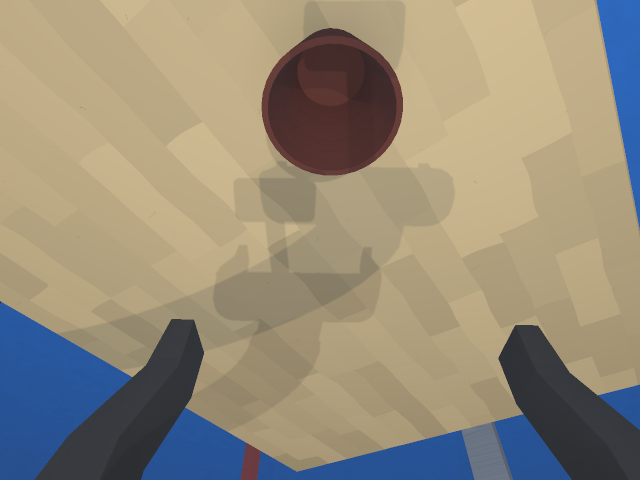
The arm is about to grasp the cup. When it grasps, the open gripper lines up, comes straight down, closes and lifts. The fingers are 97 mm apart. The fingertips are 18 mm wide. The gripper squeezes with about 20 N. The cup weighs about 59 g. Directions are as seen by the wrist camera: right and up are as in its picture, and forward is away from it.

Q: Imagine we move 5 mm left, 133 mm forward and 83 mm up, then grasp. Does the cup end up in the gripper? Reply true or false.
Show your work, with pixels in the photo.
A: Open fingertips: (253, 160) and (400, 162)
Their height above the table: 60 mm
Way in: clear.
The fingers overlap it by 21 mm from their tips.
They meet a corner or a slope.
That's too steep for friction to hold.
Answer: false

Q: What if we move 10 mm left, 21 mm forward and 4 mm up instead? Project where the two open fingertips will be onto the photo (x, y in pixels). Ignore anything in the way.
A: (190, 313) and (450, 317)

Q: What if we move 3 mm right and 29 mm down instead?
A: (210, 429) and (516, 434)
